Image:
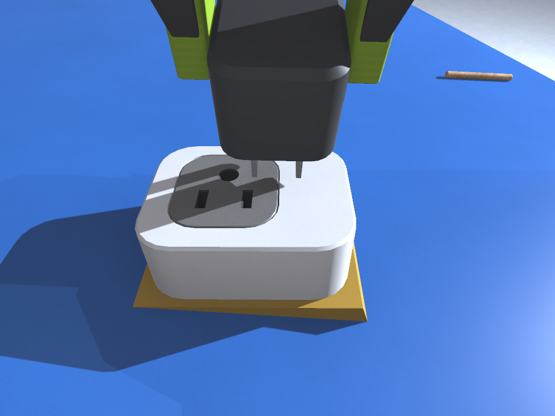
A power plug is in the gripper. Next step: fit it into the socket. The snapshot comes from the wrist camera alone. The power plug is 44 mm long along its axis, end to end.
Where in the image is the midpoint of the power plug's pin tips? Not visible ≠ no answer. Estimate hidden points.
(276, 156)
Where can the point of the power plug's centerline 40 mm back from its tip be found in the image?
(279, 34)
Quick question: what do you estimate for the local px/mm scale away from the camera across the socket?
2.2
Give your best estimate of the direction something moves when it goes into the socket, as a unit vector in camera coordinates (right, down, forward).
[0.01, 0.73, 0.68]
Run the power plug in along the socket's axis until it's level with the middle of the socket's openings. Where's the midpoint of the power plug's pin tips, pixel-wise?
(277, 166)
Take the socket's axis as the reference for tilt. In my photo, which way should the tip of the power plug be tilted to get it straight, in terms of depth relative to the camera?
Toward the camera
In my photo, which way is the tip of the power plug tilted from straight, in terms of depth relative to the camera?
Away from the camera
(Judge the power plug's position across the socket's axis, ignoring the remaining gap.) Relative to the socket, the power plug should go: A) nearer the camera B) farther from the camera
A
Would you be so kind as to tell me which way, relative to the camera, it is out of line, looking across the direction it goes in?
Away from the camera
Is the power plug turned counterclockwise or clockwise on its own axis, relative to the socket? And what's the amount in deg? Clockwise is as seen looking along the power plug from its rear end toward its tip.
0 deg
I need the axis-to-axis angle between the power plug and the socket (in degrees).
15 deg
